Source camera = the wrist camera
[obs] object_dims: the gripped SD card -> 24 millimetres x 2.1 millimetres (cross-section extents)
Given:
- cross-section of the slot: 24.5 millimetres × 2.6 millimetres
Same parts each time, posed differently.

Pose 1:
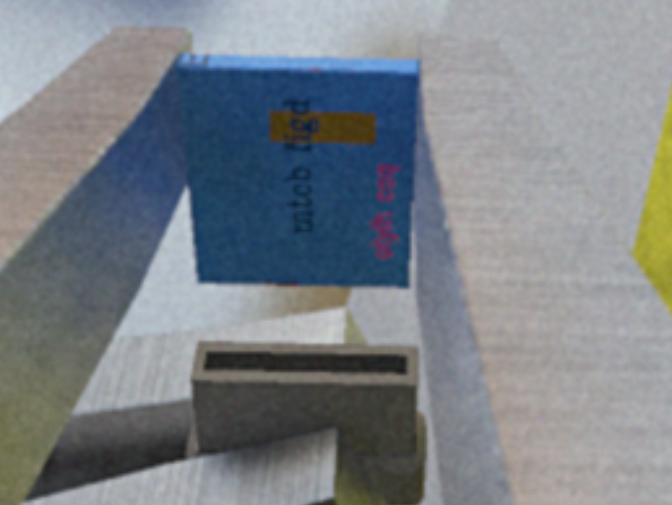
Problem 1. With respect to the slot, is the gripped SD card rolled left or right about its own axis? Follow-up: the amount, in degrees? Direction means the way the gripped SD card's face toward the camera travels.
0°

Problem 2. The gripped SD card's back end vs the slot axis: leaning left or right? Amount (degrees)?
0°

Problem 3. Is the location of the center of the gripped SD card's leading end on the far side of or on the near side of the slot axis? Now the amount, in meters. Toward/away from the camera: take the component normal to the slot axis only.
0.0000 m

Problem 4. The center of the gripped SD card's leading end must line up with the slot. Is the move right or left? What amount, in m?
0.0000 m

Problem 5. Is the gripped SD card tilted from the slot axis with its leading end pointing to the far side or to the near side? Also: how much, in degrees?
0°

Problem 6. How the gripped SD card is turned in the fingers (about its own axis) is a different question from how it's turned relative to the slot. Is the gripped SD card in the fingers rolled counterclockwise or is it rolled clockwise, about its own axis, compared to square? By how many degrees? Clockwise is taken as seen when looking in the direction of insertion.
0°

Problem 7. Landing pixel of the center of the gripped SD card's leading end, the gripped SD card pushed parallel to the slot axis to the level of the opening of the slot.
[306, 362]

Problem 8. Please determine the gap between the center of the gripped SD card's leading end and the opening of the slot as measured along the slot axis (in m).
0.0148 m

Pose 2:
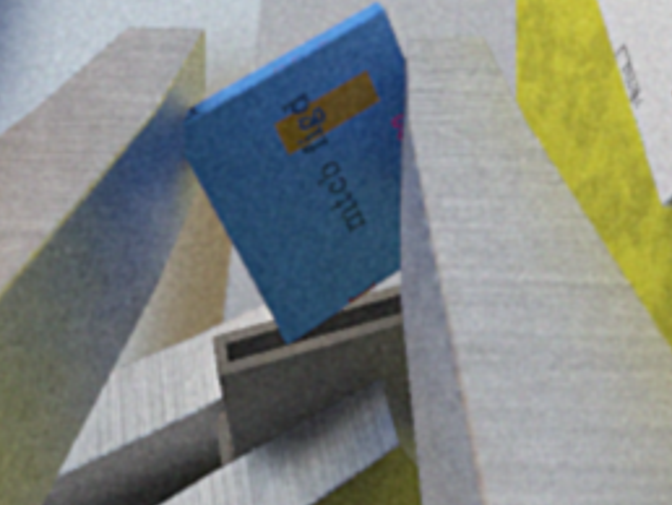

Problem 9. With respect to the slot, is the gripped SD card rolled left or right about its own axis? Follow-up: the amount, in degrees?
right, 11°

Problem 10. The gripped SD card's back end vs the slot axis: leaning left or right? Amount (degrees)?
left, 14°

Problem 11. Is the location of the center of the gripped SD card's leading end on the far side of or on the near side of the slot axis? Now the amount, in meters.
far side, 0.0006 m

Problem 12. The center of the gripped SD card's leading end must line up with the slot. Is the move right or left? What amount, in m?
left, 0.0056 m

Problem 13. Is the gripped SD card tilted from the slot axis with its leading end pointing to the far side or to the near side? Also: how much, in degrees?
near side, 4°

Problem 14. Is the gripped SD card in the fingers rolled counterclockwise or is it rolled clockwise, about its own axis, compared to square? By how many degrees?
counterclockwise, 27°

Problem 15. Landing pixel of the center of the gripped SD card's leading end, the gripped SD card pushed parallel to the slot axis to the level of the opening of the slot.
[381, 310]

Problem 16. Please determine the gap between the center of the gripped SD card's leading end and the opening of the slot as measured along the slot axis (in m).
0.0054 m

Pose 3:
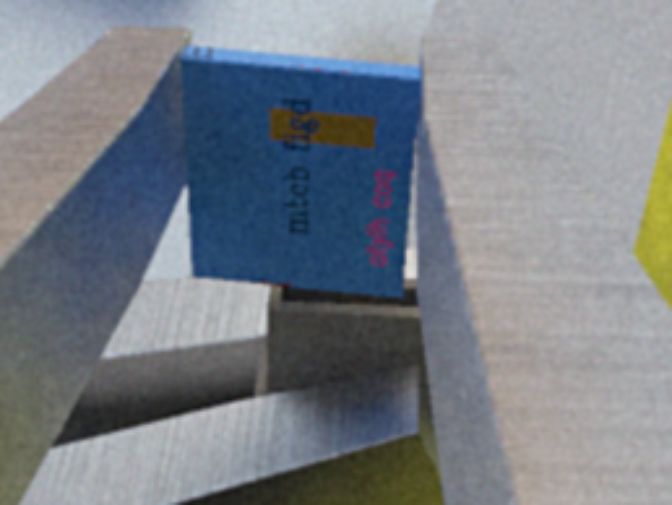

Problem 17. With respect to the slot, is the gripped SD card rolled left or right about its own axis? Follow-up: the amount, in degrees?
left, 4°

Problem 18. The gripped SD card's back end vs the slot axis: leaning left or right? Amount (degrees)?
0°

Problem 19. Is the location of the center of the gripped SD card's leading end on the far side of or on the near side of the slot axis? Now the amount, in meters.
near side, 0.0005 m

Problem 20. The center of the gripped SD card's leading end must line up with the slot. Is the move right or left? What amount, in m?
right, 0.0101 m

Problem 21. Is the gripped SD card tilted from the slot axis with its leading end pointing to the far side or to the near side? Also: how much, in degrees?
0°

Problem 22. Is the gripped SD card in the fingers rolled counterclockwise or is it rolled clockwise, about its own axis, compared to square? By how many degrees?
clockwise, 4°

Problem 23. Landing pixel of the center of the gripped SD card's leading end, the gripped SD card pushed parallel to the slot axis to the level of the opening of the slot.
[298, 298]

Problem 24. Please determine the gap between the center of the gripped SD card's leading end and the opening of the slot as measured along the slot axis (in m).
0.0029 m

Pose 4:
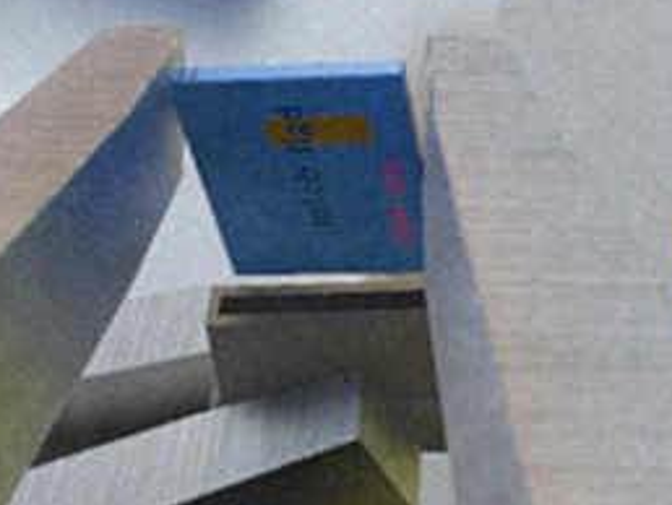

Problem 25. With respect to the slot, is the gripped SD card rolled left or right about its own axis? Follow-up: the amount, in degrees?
left, 5°

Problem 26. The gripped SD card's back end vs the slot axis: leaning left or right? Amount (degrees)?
left, 5°

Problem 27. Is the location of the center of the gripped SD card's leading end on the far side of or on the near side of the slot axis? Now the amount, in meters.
far side, 0.0017 m

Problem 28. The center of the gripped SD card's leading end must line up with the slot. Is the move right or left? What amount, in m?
left, 0.0019 m

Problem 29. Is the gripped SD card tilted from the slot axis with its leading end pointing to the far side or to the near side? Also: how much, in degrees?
far side, 4°

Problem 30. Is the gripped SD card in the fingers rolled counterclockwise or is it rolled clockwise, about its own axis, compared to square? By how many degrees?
clockwise, 4°

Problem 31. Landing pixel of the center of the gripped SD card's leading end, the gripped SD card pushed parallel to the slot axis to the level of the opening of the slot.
[339, 286]

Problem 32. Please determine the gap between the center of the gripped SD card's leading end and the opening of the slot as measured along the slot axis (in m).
0.0032 m
